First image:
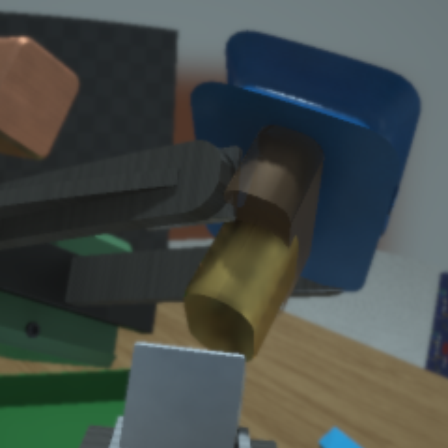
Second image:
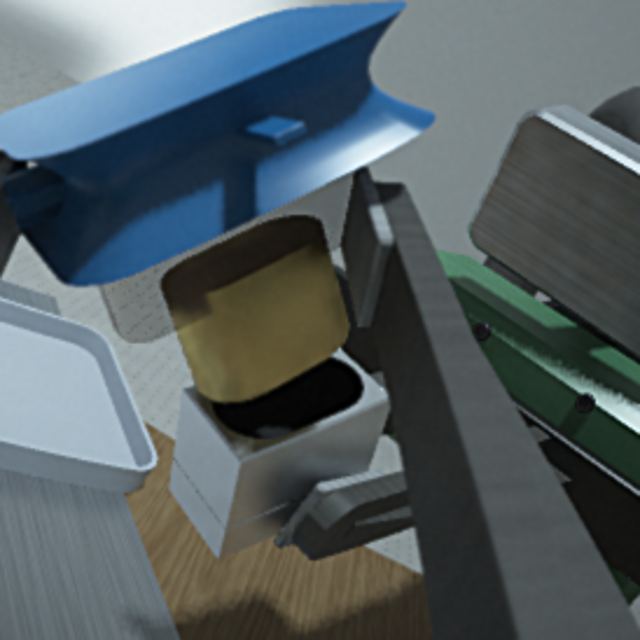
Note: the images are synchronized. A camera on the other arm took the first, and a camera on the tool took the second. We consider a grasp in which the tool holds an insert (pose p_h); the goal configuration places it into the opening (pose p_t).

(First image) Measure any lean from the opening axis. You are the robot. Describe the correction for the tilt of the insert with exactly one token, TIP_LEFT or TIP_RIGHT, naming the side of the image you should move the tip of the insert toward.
TIP_RIGHT
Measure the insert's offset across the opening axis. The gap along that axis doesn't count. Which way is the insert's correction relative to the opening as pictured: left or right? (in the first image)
Left
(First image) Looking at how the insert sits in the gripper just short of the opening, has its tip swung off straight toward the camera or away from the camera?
Its tip has swung 13° toward the camera.
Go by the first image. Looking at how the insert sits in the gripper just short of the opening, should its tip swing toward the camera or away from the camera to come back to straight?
Its tip should swing 13° away from the camera.
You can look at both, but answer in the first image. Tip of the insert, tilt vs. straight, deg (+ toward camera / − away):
13°
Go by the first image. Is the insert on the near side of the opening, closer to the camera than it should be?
No
